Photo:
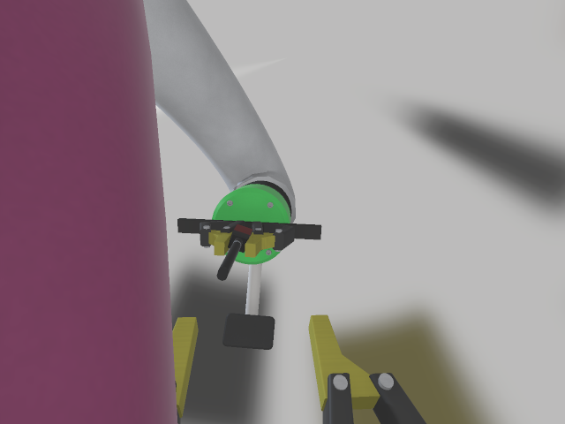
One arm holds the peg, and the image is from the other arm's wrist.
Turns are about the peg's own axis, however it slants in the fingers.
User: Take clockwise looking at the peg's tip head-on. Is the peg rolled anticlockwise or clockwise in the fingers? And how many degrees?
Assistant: 17 degrees clockwise

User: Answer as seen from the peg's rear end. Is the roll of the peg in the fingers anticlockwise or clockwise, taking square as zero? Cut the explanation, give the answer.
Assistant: Anticlockwise

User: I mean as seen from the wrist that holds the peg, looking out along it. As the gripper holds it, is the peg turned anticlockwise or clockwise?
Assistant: Anticlockwise
